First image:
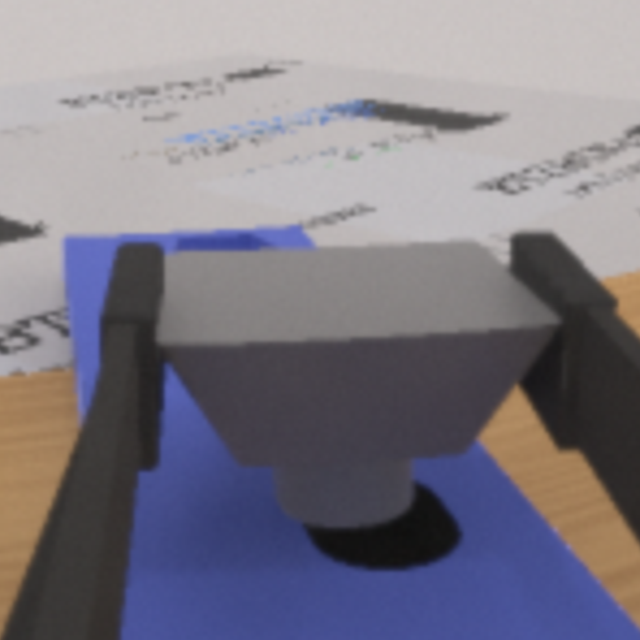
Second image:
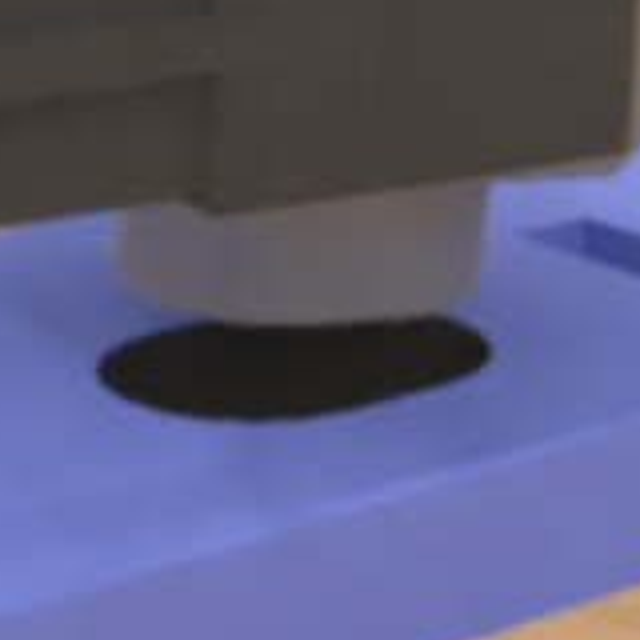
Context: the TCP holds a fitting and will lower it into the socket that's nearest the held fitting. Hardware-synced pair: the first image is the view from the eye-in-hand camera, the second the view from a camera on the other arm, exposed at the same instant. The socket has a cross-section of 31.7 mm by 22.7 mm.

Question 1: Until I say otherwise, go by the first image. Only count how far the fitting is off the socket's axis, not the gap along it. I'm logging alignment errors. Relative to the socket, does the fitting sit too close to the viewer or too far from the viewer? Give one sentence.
It sits too far from the viewer.
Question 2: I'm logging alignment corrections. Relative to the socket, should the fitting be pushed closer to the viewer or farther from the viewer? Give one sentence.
It should be pushed closer to the viewer.
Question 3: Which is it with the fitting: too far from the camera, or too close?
Too far from the camera, 2 mm.
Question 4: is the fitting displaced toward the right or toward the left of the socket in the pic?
toward the left
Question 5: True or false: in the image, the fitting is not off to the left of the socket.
False
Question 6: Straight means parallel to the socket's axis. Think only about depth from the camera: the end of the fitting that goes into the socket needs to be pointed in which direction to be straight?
Away from the camera
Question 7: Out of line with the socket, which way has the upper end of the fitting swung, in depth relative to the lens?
Away from the lens
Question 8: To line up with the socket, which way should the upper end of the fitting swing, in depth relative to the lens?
Toward the lens
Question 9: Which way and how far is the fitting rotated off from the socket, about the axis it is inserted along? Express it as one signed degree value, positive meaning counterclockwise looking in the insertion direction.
-8°
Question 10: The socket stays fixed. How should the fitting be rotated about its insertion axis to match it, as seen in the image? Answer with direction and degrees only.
counterclockwise 8 degrees
